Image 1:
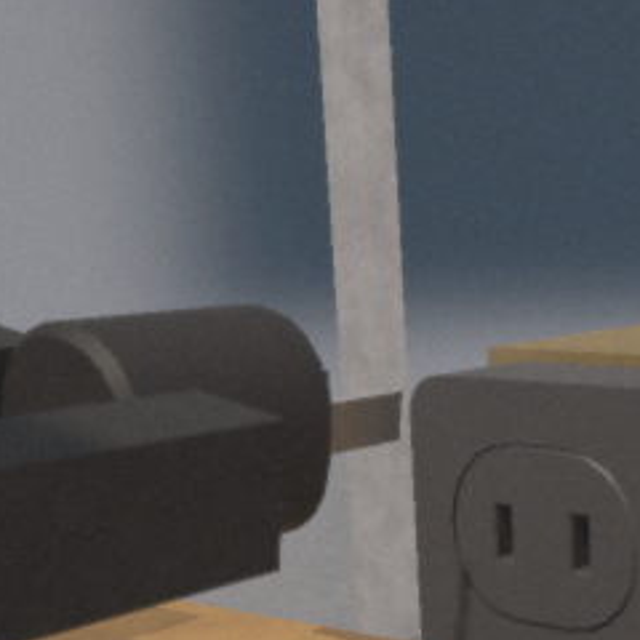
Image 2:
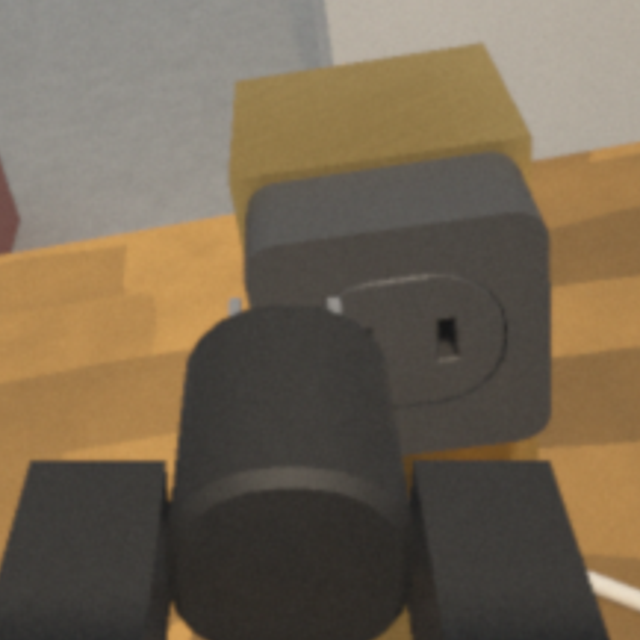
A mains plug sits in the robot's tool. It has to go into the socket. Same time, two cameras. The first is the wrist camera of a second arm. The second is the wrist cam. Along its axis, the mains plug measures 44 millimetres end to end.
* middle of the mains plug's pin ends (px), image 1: (361, 402)
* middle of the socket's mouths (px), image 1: (540, 538)
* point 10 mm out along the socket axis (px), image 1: (493, 554)
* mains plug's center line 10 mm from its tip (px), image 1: (304, 412)
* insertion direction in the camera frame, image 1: [0.61, -0.23, 0.76]
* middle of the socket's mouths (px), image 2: (405, 345)
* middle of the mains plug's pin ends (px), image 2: (284, 316)
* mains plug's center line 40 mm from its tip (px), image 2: (289, 548)
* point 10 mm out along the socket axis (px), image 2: (413, 386)
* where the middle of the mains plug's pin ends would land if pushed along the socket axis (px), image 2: (282, 255)
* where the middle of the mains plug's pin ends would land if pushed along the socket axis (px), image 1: (442, 388)
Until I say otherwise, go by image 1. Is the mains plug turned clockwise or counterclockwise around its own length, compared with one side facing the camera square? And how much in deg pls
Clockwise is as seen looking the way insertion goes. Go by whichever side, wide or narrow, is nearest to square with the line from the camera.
clockwise, 20°
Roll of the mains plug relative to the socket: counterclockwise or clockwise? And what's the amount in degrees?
clockwise, 9°
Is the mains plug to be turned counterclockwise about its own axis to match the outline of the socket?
yes
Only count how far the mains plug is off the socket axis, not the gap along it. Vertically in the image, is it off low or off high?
High
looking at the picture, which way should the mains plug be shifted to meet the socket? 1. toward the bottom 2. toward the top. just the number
1
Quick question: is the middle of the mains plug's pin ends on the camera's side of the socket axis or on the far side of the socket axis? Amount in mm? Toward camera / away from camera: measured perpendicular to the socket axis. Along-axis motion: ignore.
far side, 10.5 mm
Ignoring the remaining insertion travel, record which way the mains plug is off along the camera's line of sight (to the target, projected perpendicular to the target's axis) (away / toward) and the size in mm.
Away, 10.5 mm
